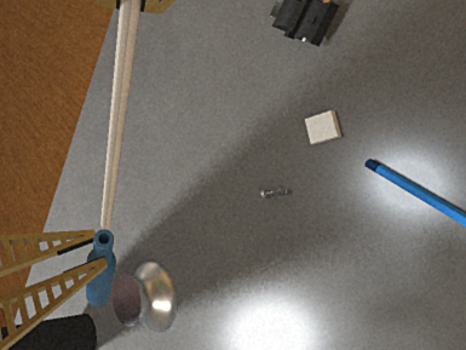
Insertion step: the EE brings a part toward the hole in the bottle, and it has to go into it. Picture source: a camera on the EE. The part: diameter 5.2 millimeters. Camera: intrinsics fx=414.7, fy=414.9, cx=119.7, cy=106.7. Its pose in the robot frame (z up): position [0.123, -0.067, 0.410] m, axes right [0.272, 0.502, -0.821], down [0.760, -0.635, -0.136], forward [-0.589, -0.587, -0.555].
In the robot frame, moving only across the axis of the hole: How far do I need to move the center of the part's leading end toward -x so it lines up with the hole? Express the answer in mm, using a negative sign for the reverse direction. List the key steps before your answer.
Move to the right ≈ -0.1 mm, along [0.35, 0.43, -0.83]
Move away from the viewer ≈ 2.1 mm, along [-0.94, 0.16, -0.31]
x: -0.1 × 0.35 + 2.1 × -0.94 = -2.0 mm
Answer: 2.0
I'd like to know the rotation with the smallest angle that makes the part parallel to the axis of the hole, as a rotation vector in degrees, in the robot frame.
[0, 0, 0]
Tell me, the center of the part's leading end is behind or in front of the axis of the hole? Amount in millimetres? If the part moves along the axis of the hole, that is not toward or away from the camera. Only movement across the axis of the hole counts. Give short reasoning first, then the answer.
Tip at [105, 224], hole at [103, 238]
Gap along the axis ≈ 24.4 mm
Pushed straight in, it lands at [103, 242]
Its miss has a component of 3.7 px toward the viewer
Scale that way ≈ 1.79 px/mm
Offset = 3.7 / 1.79 = 2.1 mm
Answer: in front, 2.1 mm
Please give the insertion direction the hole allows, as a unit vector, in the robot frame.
[0.00, -0.89, -0.46]
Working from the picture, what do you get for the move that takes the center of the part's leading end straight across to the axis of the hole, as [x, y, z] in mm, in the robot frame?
[-2.0, 0.3, -0.5]
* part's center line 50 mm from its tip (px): [111, 173]
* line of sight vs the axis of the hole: 21°
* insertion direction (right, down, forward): [-0.07, 0.63, 0.78]
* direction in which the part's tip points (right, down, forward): [-0.07, 0.63, 0.78]
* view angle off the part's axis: 23°
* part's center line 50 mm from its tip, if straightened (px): [111, 173]
